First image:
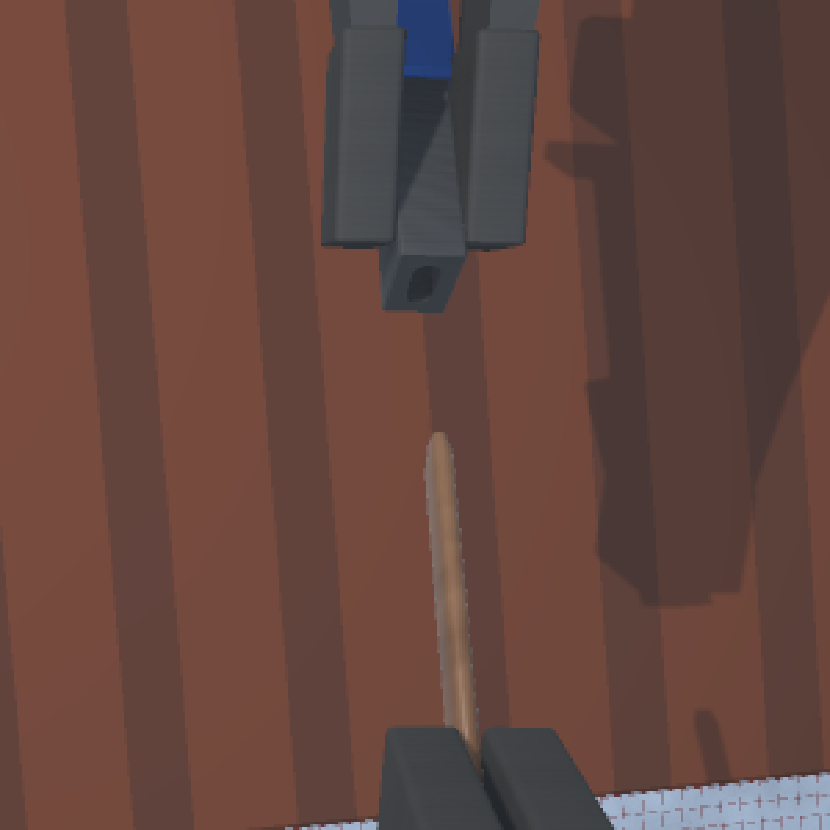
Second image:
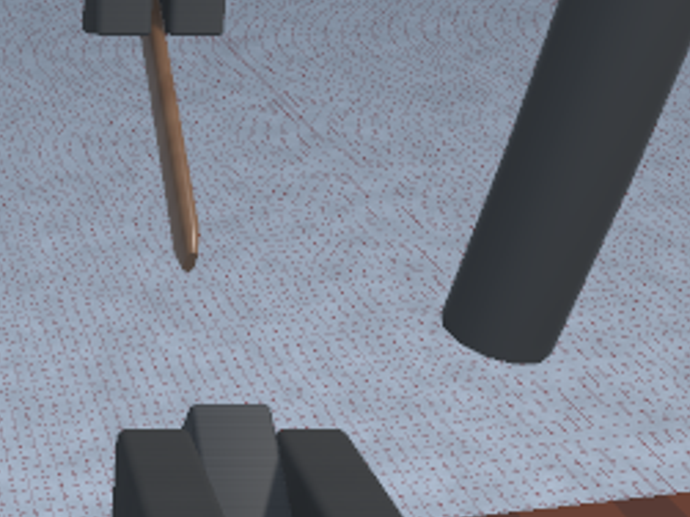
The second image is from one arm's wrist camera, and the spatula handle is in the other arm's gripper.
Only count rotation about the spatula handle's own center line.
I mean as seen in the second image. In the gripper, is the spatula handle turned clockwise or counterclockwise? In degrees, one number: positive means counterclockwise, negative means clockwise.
0

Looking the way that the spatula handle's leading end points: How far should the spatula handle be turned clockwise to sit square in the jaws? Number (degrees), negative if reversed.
0

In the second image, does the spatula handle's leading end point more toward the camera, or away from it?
Toward
